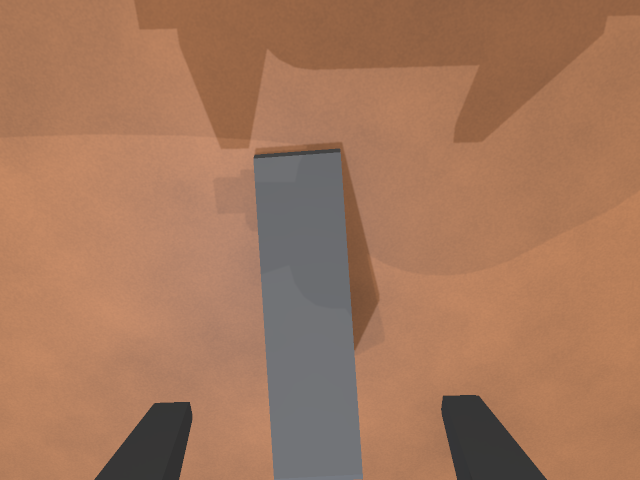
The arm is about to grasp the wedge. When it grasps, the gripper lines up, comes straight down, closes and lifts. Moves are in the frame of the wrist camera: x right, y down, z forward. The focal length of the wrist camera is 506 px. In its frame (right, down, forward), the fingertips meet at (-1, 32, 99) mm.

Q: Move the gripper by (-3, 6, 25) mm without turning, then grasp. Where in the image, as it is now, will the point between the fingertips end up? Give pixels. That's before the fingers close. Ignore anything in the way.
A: (306, 395)

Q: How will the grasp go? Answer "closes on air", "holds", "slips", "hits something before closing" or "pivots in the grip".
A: closes on air
